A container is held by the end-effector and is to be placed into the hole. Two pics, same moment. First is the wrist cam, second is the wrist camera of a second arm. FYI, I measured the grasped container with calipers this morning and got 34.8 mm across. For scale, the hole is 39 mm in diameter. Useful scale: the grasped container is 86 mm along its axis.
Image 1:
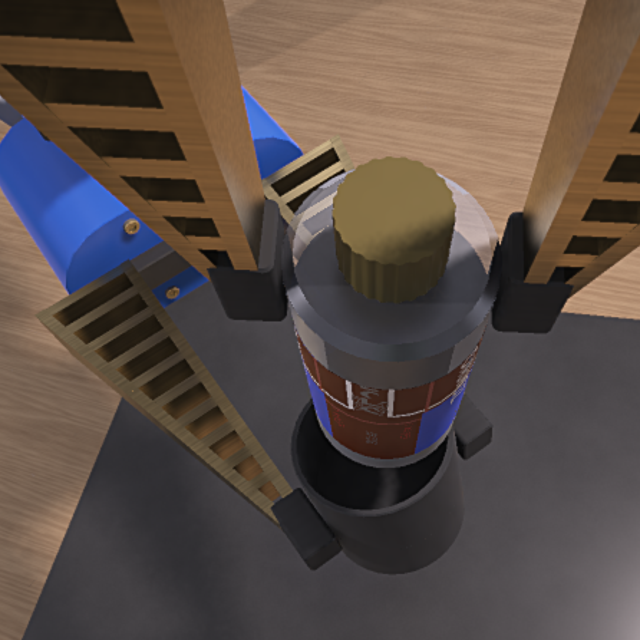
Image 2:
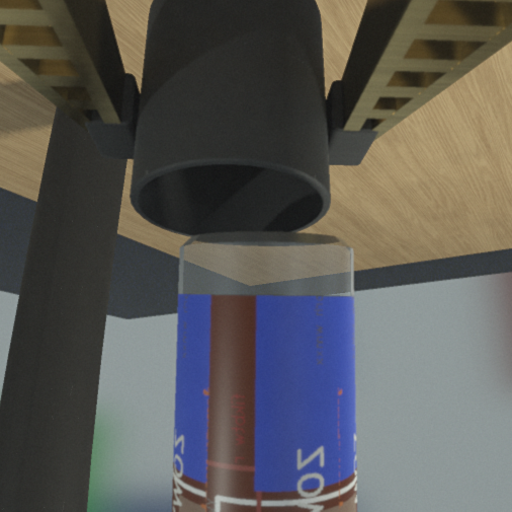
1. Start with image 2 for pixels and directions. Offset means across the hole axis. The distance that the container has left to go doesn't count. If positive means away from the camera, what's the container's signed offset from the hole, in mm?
-2 mm
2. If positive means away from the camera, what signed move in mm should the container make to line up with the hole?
+2 mm
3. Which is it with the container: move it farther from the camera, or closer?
Move it farther from the camera, 2 mm.
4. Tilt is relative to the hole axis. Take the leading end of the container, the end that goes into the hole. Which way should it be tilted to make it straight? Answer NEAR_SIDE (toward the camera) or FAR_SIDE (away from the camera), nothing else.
FAR_SIDE
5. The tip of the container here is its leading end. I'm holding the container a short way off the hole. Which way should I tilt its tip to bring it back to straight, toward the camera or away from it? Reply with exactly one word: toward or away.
away
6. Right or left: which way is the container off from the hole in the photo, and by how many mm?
Right, 7 mm
